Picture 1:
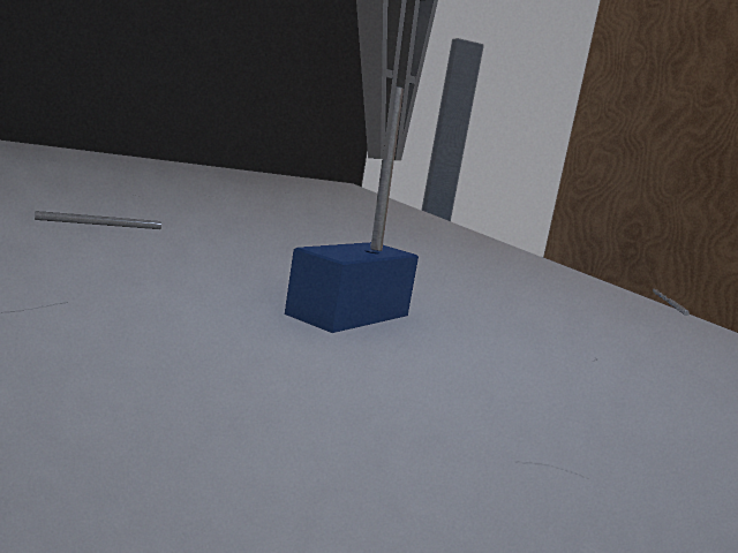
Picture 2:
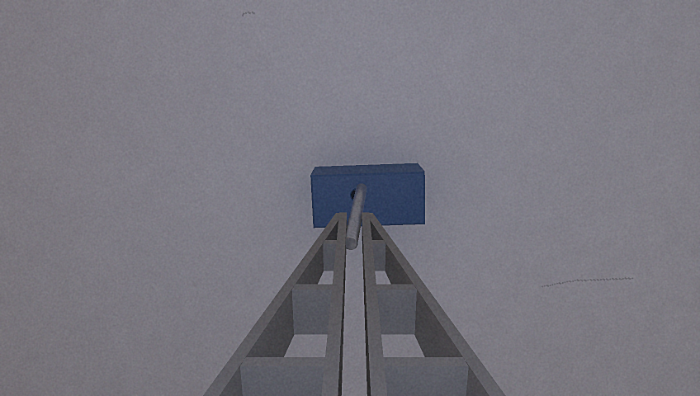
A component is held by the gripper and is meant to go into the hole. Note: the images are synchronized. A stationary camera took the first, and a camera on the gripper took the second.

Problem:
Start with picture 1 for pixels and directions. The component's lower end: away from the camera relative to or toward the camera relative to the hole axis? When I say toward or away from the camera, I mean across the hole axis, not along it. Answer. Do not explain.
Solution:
toward

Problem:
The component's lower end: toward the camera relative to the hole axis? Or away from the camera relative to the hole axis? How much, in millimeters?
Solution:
toward, 3 mm

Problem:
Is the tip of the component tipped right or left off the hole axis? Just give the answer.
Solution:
right

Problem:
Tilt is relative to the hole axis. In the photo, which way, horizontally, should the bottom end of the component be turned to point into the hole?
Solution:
Left

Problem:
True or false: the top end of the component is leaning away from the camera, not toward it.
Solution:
True

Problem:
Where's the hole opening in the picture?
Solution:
(371, 251)

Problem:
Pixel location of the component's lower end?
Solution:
(376, 250)

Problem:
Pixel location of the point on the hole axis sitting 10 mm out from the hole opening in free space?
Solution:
(376, 225)

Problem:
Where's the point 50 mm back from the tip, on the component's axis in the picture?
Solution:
(394, 114)

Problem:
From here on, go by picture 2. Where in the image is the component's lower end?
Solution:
(361, 188)

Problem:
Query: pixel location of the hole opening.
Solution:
(357, 195)

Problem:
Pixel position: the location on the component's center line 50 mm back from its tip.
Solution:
(352, 231)

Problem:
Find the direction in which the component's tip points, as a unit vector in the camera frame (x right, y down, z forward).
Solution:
[0.07, -0.31, 0.95]

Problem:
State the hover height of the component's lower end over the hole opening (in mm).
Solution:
1 mm

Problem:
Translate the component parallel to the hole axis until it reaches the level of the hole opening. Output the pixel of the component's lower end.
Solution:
(361, 187)

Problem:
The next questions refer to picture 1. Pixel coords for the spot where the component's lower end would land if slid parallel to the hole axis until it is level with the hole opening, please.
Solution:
(375, 254)
